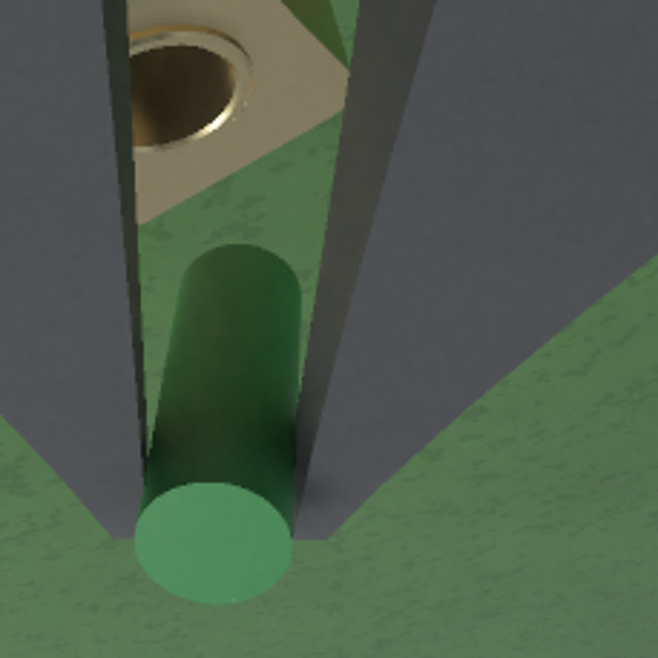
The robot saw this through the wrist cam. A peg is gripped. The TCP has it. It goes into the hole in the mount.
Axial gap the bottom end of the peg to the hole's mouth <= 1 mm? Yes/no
no
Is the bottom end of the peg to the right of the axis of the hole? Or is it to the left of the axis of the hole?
right
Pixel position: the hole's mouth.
(161, 101)
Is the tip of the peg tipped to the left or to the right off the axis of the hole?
right
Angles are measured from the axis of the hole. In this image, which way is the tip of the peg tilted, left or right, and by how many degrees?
Right, 10 degrees
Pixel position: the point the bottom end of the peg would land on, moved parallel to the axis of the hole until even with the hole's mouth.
(197, 132)
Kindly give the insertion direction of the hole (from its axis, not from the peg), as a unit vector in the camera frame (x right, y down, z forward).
[-0.19, -0.92, 0.35]
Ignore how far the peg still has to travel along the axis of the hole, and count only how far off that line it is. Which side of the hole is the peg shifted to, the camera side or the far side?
The far side, 6.2 mm.
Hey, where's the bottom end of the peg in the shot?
(239, 300)
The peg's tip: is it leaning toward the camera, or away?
away
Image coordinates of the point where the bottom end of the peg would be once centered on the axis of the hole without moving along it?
(203, 274)
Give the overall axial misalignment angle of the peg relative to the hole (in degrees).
34
